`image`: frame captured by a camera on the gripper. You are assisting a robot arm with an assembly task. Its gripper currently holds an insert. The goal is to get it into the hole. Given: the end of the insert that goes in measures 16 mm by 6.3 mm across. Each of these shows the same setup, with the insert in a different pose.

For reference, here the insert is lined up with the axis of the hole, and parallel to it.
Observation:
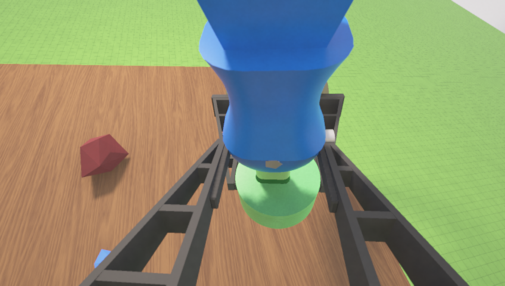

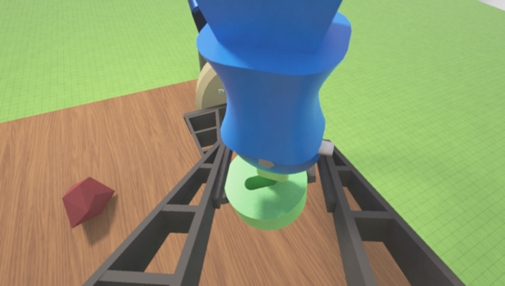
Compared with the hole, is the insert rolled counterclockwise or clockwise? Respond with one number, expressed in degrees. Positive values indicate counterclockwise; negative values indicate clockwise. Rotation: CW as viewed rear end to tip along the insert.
-30
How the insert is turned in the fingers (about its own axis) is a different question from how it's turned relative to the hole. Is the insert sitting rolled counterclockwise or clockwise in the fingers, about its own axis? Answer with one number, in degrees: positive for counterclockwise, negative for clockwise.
-16
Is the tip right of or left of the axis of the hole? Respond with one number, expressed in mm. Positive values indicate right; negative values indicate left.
6
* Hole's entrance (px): (261, 181)
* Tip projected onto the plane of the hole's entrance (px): (273, 178)
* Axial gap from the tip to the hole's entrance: 5 mm

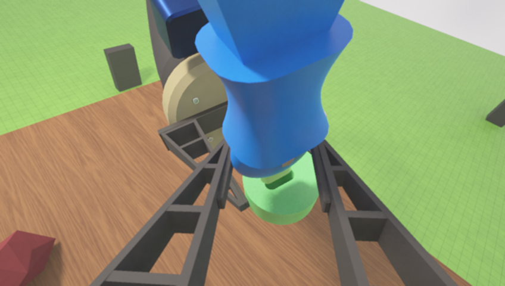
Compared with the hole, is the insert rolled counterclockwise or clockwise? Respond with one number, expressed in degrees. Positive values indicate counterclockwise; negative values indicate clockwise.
0
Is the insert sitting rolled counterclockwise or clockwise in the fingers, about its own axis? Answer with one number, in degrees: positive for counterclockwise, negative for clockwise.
32
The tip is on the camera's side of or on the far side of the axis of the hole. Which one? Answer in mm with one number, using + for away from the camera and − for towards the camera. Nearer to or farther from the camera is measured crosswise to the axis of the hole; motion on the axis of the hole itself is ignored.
-2
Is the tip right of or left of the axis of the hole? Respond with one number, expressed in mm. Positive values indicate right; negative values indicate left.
-2
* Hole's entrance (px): (279, 178)
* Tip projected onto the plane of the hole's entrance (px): (274, 182)
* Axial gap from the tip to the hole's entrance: 10 mm

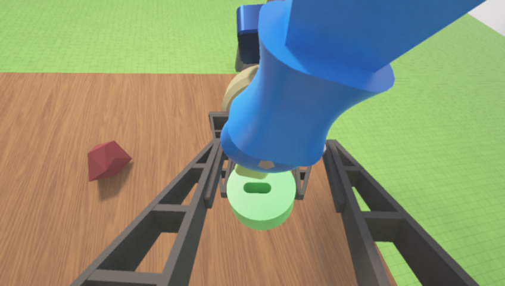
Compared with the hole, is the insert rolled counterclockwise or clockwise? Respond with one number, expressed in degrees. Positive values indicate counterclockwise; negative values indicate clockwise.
0
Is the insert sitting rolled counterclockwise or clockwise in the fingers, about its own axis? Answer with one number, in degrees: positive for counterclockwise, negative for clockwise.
0
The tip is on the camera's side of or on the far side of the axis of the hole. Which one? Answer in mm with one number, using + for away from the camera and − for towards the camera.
-7
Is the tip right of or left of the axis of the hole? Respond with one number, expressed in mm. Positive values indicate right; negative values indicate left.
-2
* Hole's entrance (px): (257, 187)
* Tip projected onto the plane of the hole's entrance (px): (254, 198)
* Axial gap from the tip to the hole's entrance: 31 mm

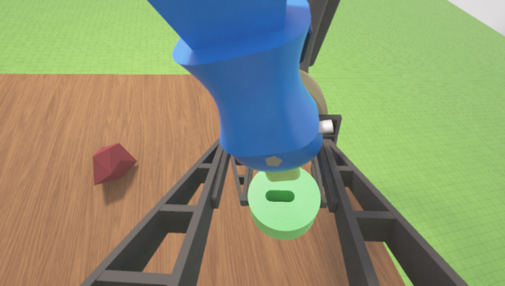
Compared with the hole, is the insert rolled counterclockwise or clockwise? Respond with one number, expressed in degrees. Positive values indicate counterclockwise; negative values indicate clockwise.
0
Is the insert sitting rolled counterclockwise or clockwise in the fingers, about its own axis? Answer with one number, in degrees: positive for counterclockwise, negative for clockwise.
0
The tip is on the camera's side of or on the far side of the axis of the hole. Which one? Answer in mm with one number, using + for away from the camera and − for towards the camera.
-2
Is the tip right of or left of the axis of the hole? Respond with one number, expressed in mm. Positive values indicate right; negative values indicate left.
1
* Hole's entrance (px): (280, 196)
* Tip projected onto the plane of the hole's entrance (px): (281, 200)
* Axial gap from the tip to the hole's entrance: 28 mm

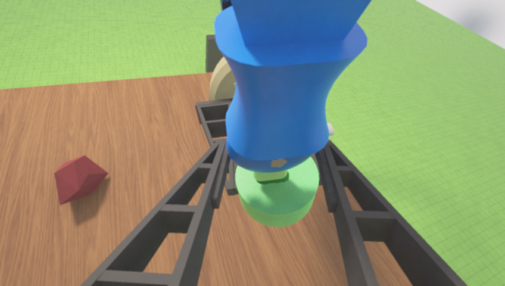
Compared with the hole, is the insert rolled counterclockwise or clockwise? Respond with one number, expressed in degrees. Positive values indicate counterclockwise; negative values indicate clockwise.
3
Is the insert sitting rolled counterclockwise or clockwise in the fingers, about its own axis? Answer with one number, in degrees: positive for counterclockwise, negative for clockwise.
12
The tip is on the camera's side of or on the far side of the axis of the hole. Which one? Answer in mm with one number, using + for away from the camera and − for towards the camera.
-1
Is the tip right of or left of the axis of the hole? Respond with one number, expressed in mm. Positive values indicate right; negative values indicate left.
-1
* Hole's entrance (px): (272, 176)
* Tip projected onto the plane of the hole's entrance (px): (270, 179)
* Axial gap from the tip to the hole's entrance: 5 mm

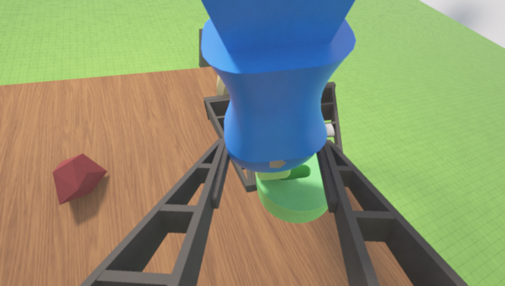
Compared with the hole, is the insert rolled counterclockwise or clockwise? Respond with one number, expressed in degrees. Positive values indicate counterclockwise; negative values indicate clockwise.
-2
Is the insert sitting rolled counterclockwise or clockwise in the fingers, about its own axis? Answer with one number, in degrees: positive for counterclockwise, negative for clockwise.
8
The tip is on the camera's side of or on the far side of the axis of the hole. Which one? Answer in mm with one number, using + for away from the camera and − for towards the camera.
-3
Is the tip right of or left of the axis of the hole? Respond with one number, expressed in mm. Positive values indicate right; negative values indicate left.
-10
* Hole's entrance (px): (293, 172)
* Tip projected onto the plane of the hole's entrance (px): (273, 175)
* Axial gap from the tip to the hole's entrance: 2 mm

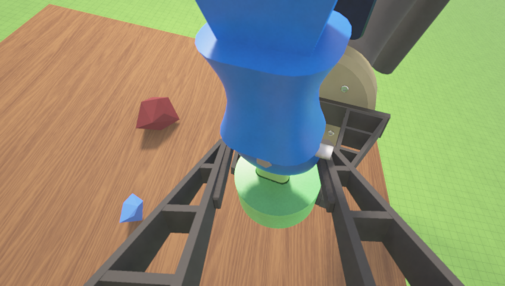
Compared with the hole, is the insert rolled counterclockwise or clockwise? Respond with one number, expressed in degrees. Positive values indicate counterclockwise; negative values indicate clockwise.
0
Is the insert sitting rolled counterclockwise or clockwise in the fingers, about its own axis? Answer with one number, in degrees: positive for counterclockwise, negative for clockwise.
-21
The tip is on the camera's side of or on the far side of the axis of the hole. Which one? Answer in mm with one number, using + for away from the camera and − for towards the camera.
0
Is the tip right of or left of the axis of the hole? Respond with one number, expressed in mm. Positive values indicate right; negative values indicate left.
0
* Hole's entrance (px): (272, 173)
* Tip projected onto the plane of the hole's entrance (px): (272, 173)
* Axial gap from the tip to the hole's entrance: 0 mm
